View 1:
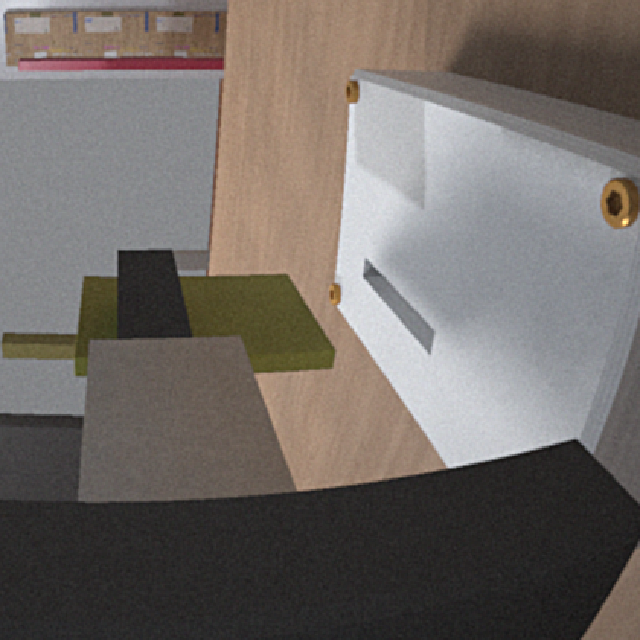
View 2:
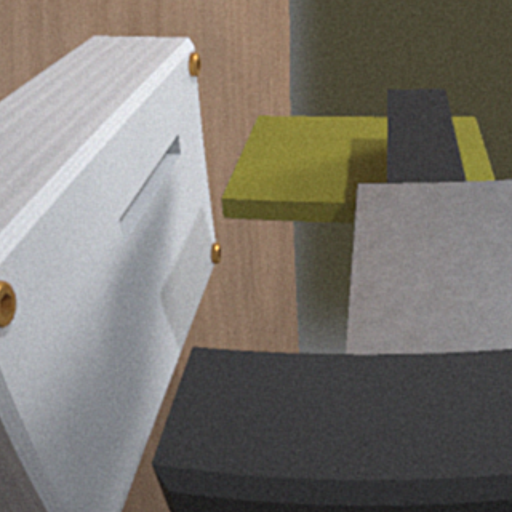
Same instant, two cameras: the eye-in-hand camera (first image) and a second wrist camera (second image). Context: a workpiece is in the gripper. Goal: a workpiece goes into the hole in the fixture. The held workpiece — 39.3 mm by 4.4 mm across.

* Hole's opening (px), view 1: [394, 301]
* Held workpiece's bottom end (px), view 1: [308, 316]
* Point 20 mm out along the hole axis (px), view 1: [310, 306]
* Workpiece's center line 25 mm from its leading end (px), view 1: [198, 320]
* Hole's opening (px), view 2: [153, 183]
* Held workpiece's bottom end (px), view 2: [242, 161]
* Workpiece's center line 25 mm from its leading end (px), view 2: [361, 163]
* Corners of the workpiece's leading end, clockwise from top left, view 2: [257, 115], [258, 132], [222, 218], [220, 198]
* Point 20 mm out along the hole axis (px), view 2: [245, 187]
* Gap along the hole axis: 19 mm
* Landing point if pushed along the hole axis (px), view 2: [156, 157]
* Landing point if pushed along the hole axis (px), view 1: [385, 310]

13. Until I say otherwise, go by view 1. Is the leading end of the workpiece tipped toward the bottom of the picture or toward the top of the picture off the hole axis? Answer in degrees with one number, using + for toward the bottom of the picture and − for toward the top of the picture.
0.5

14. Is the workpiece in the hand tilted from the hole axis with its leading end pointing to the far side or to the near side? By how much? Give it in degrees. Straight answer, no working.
Far side, 0.3°

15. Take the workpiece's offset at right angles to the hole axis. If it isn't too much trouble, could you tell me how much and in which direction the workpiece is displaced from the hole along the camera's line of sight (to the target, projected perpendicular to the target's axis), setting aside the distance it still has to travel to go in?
5 mm away from the camera

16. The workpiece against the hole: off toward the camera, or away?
away

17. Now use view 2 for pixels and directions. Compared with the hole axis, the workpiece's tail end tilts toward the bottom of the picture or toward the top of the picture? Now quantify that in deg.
Down, 0.5°
